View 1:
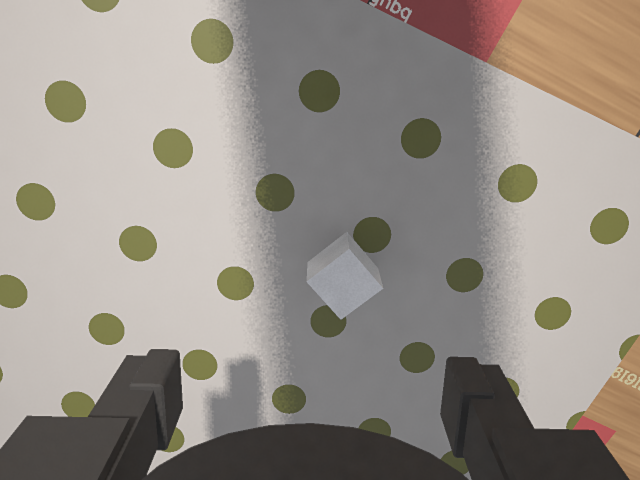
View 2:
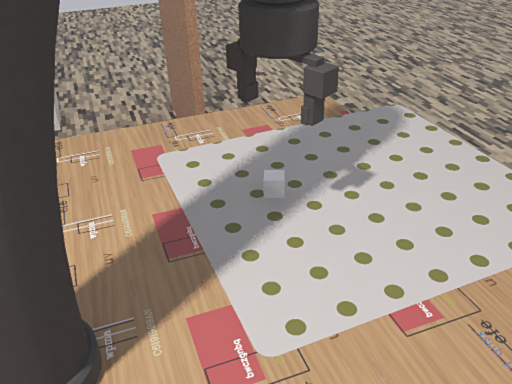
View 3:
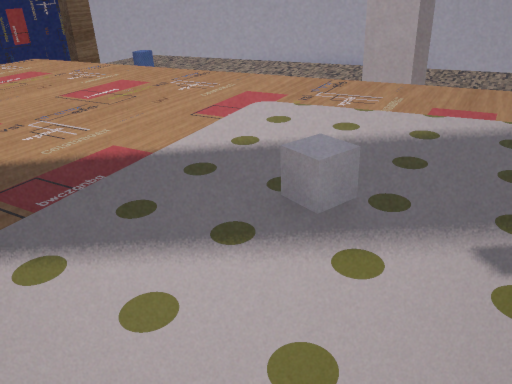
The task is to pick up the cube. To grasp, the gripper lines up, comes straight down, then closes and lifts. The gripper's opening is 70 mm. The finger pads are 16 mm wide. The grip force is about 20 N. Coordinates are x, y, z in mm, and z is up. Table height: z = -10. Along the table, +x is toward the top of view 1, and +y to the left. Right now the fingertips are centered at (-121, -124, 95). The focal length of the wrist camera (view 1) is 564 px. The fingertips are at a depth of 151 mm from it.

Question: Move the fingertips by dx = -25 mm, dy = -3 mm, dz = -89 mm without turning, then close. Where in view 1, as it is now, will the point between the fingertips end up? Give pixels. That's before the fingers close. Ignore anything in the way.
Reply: (323, 316)

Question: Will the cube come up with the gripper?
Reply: No.
